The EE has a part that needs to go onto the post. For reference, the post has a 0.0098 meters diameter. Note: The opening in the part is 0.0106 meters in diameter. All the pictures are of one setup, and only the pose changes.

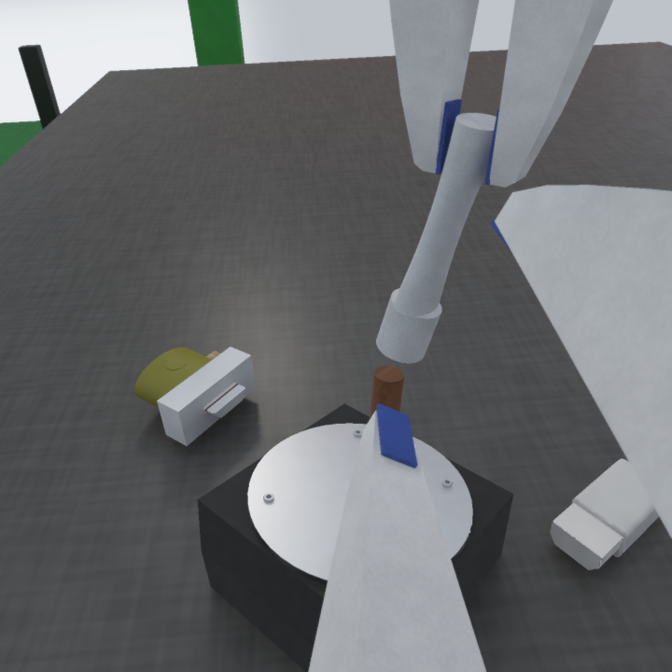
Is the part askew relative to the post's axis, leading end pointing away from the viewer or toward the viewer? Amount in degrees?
Away, 6°
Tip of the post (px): (389,373)

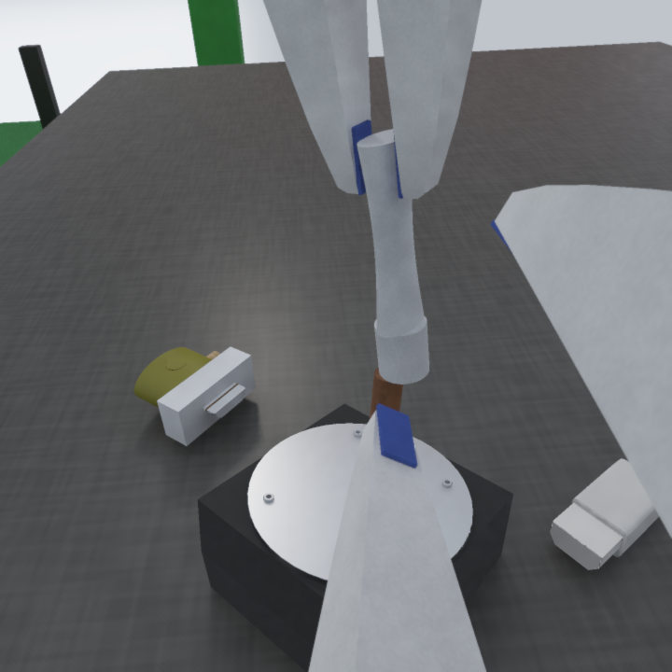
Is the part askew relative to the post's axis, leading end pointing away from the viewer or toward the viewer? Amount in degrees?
Away, 4°
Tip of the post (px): (389,373)

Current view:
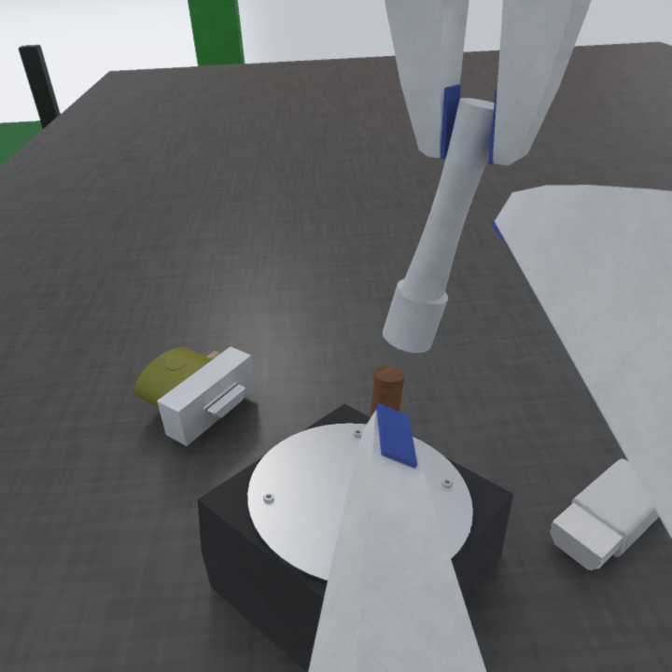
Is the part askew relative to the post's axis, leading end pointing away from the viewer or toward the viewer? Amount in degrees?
0°
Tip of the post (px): (389,373)

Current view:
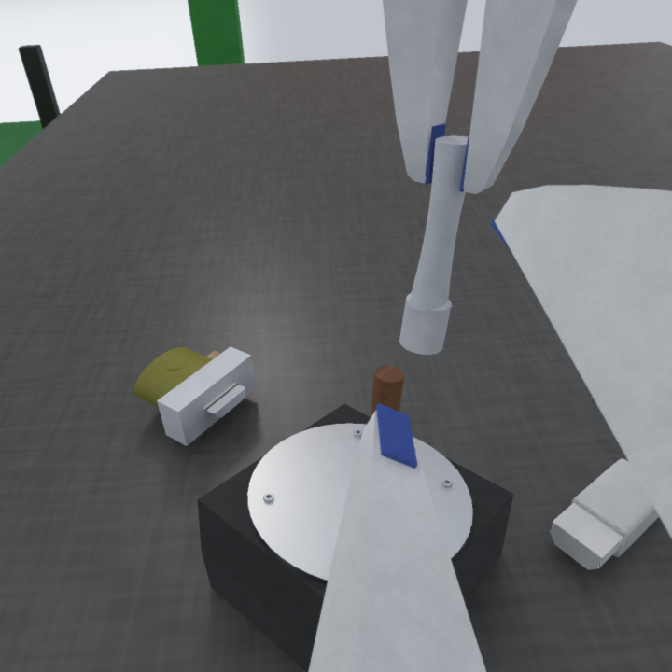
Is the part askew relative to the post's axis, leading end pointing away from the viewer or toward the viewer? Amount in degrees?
Toward, 1°
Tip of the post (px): (389,373)

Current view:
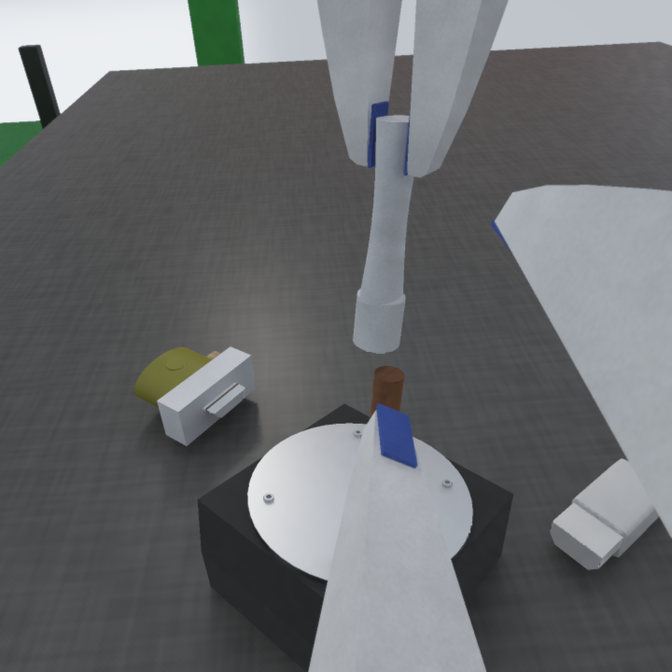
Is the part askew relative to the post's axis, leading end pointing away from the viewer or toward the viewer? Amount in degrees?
Toward, 1°
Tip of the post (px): (389,373)
